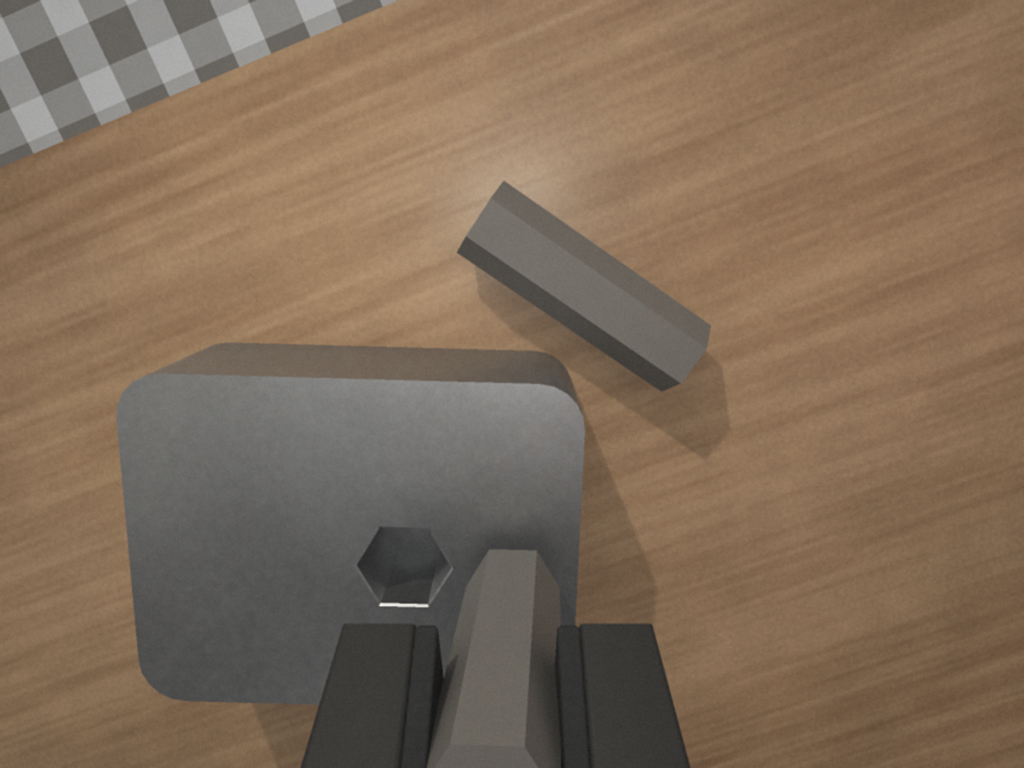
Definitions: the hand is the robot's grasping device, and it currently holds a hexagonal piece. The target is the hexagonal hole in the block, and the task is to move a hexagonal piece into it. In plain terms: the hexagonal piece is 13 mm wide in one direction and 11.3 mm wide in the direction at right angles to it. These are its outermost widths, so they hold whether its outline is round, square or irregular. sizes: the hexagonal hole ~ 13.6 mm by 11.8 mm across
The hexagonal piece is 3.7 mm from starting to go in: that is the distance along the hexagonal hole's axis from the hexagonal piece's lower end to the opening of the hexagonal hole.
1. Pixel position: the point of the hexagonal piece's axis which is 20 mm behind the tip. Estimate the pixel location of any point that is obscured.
(502, 672)

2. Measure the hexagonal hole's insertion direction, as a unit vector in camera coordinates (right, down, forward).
[0.01, -0.22, 0.97]

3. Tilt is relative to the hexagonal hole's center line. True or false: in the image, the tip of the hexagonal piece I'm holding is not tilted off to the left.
True

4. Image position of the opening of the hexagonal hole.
(403, 567)

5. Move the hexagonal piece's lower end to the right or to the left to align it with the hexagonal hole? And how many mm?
16 mm left

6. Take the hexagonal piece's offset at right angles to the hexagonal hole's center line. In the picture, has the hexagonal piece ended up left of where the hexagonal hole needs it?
No

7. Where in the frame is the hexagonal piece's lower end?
(513, 587)

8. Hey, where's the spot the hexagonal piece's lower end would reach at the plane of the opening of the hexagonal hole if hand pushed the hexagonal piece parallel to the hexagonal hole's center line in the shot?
(513, 575)

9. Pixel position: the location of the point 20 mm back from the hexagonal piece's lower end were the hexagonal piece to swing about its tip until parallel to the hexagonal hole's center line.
(512, 672)

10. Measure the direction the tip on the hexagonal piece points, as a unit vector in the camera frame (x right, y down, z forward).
[0.06, -0.22, 0.97]

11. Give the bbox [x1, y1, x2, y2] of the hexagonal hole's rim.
[359, 528, 448, 605]
